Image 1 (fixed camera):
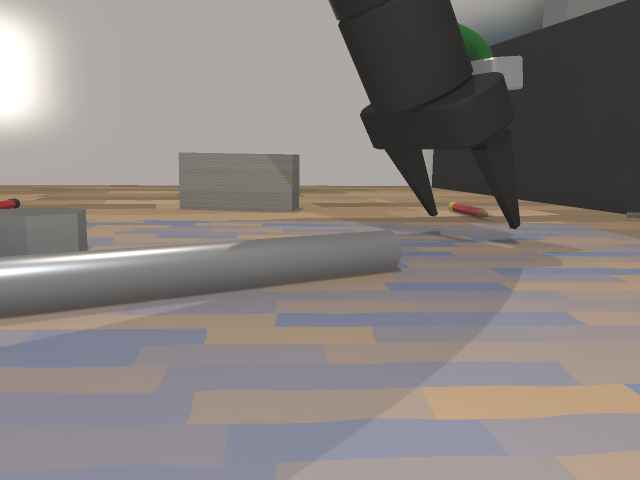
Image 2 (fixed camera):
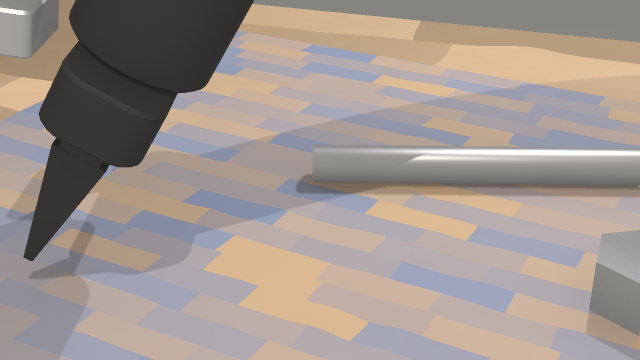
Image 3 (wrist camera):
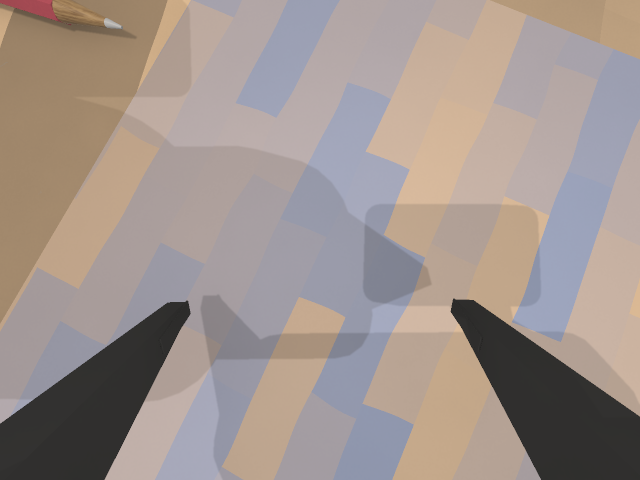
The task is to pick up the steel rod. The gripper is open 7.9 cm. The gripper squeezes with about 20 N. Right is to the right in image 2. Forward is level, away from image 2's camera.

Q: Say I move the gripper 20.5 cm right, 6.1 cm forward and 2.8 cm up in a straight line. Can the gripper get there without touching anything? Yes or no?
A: Yes
